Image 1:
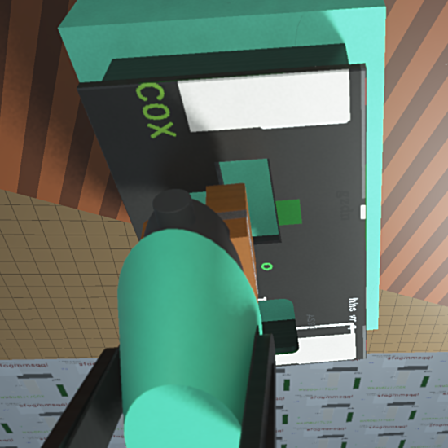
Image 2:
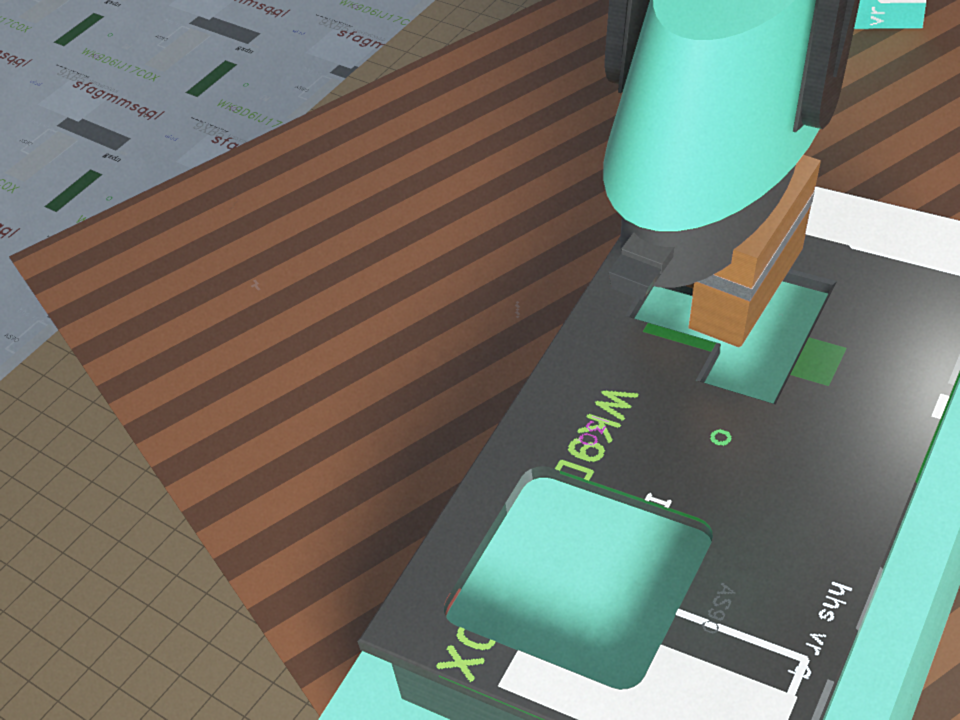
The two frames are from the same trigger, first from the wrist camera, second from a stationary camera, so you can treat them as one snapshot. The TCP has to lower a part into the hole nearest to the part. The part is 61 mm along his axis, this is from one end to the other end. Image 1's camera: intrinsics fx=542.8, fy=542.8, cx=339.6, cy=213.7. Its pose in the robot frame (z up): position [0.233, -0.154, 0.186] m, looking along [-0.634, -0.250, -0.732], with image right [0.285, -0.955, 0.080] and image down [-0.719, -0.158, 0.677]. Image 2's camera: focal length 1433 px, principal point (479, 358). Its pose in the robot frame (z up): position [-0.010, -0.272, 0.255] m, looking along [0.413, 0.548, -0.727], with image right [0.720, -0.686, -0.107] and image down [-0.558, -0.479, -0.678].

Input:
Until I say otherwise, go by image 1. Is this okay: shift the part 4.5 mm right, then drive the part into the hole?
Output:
No. Swing the part's rear end 4 degrees left and 3 degrees away from the camera, pivoting on its tip. Twist it 2 degrees counterclockwise, as seen from its rear end. Then make that move, and guide it straight in.
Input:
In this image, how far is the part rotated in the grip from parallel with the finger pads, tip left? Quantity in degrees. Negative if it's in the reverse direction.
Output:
+5
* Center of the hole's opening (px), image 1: (219, 207)
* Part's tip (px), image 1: (199, 225)
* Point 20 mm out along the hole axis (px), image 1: (212, 261)
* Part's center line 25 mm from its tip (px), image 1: (195, 296)
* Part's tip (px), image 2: (699, 274)
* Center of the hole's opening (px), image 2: (721, 316)
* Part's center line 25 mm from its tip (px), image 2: (715, 162)
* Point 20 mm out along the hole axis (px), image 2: (722, 232)
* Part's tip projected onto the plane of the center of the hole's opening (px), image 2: (699, 306)
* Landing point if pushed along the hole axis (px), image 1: (202, 206)
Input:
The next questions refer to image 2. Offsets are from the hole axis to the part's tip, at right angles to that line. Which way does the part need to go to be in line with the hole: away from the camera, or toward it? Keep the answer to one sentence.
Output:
It needs to go toward the camera.
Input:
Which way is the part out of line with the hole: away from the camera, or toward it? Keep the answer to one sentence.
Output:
It is out of line away from the camera.
